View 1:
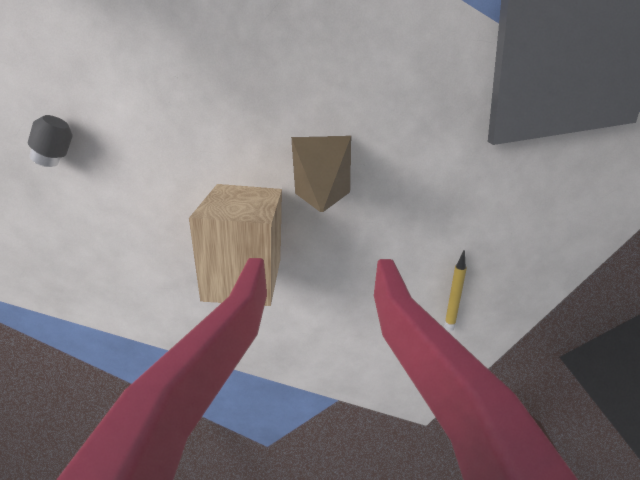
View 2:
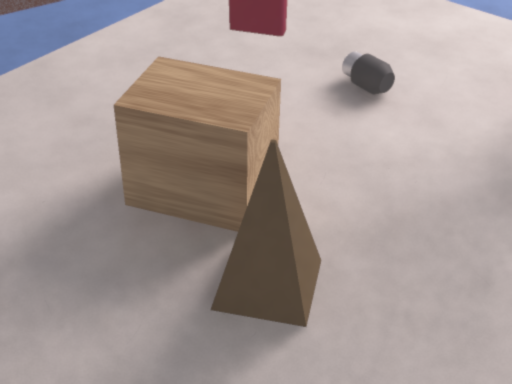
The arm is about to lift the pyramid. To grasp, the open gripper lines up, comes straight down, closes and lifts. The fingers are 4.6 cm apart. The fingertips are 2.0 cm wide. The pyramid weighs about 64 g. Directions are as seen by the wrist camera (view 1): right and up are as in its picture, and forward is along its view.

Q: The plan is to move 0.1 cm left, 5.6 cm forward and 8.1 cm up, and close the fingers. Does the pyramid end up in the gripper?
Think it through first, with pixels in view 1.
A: Open fingertips: (280, 130) and (357, 130)
Their height above the table: 6.5 cm
Way in: clear.
Between the pads: nothing. They close 2.4 cm to the side of it.
Answer: No.
